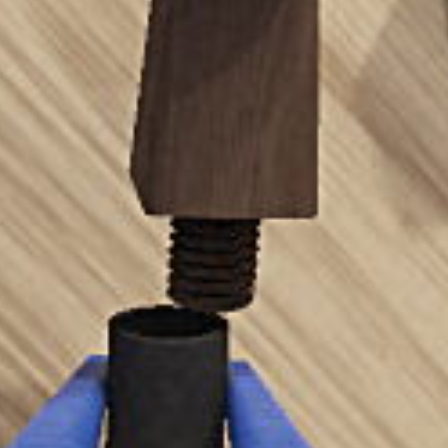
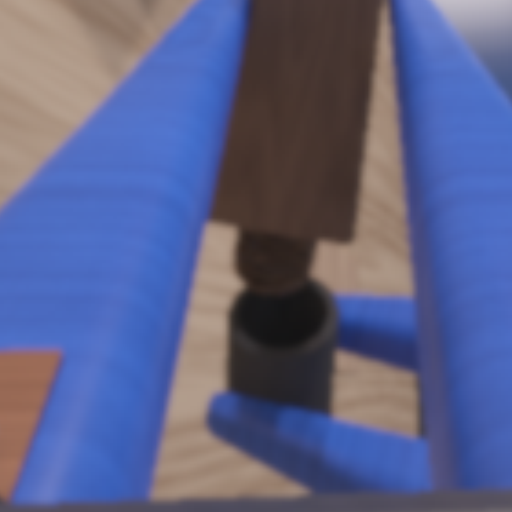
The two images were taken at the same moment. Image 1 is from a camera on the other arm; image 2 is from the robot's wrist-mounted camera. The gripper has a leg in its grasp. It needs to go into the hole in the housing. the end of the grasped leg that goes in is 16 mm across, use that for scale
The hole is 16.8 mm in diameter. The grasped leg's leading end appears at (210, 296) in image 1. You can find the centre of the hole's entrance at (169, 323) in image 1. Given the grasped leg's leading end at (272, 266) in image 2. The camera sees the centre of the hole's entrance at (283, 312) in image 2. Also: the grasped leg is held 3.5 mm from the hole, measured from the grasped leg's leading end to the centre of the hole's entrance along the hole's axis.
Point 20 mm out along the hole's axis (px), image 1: (173, 208)
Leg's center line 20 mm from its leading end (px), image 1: (218, 188)
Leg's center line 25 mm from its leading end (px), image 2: (292, 157)
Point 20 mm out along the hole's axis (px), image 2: (288, 223)
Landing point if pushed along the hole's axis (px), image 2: (271, 280)
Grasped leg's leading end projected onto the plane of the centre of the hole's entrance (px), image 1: (209, 315)
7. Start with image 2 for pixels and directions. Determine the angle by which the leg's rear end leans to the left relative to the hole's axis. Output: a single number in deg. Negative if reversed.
-6
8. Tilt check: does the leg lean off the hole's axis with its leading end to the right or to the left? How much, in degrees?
6° left
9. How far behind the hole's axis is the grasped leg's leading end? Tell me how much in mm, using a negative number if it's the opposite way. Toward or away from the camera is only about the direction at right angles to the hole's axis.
+8.0
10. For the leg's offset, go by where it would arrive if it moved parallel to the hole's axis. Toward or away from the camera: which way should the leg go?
Toward the camera
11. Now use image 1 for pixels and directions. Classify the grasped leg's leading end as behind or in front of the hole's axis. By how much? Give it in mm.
4.9 mm behind
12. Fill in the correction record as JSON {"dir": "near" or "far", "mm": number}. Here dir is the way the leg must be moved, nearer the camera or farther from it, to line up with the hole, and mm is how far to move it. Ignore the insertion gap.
{"dir": "near", "mm": 4.9}
